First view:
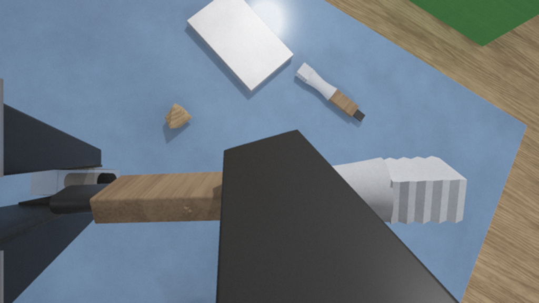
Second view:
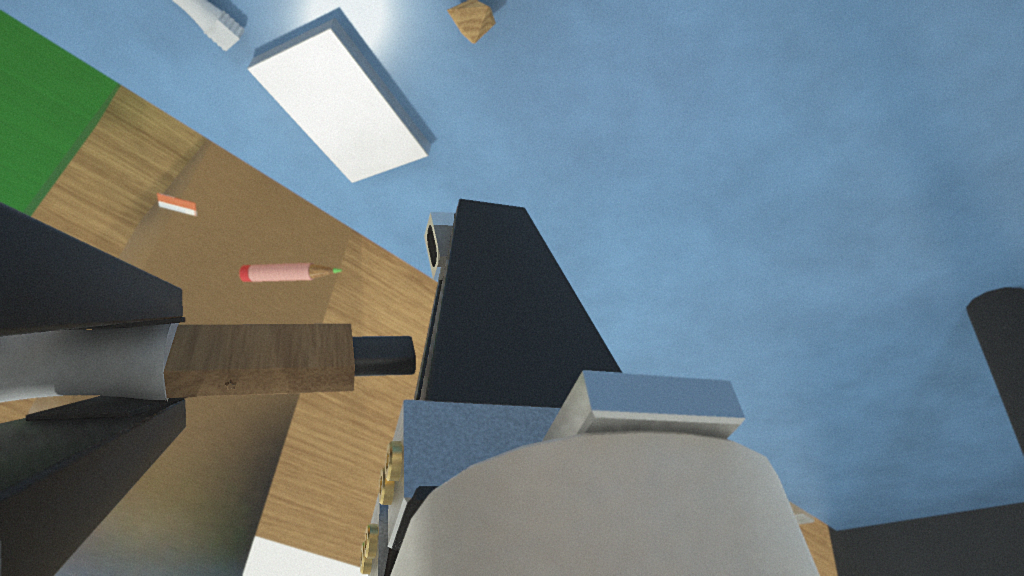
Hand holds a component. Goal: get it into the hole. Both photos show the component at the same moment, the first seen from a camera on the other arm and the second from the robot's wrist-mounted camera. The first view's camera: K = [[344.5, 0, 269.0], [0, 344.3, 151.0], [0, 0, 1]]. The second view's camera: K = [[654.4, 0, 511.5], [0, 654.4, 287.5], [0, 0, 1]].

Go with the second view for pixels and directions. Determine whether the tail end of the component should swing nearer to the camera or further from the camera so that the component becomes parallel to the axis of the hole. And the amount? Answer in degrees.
nearer, 4°
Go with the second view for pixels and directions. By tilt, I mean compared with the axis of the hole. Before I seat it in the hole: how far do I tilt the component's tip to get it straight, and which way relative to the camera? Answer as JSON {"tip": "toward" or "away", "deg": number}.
{"tip": "away", "deg": 4}
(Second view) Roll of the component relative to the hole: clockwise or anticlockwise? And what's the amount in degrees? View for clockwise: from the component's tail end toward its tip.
anticlockwise, 23°
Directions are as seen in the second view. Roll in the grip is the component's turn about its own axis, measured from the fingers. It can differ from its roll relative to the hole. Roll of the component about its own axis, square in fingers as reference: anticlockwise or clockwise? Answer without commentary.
clockwise
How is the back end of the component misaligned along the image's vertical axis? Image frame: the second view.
Tilted up
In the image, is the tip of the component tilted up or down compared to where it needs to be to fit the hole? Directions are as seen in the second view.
down
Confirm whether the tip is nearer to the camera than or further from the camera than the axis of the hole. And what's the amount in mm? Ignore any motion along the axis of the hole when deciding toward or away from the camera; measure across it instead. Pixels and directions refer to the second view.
nearer, 23.4 mm
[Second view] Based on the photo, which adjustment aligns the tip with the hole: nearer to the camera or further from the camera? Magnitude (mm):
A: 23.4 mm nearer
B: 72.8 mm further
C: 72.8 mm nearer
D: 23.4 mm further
D
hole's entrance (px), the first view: (107,181)
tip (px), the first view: (62,199)
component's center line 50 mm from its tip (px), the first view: (262,192)
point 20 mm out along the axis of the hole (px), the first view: (161,181)
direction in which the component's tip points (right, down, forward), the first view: [-1.00, 0.04, 0.08]
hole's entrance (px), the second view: (431,245)
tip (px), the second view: (412,354)
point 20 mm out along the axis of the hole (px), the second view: (349,245)
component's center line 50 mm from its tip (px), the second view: (142,360)
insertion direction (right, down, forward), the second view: [0.93, -0.02, 0.36]
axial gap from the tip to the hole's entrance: 10.4 mm
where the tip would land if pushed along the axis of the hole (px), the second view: (461,352)
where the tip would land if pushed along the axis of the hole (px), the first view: (25,199)
